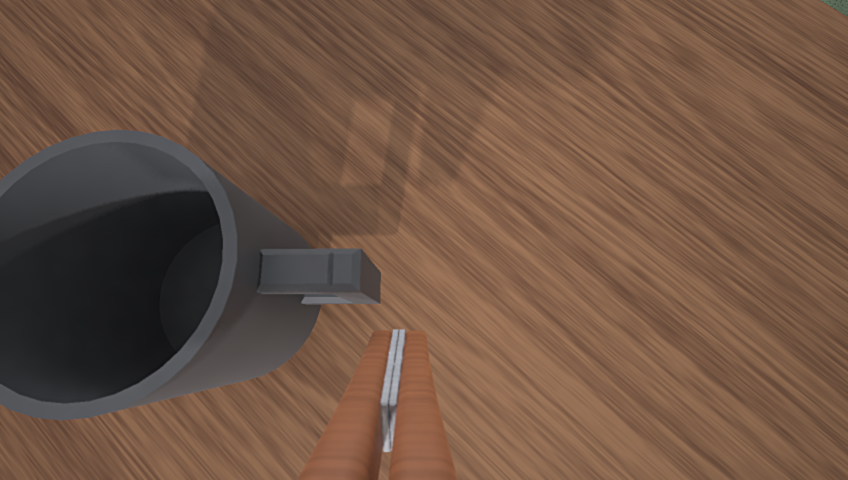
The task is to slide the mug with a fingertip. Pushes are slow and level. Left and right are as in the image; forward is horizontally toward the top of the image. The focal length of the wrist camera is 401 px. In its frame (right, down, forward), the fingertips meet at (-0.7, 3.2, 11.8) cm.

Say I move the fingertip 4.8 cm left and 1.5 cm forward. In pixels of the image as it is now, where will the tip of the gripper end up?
(242, 299)

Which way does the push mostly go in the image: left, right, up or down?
left

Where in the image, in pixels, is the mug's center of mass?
(213, 284)

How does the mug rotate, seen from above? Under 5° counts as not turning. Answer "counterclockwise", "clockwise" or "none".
none
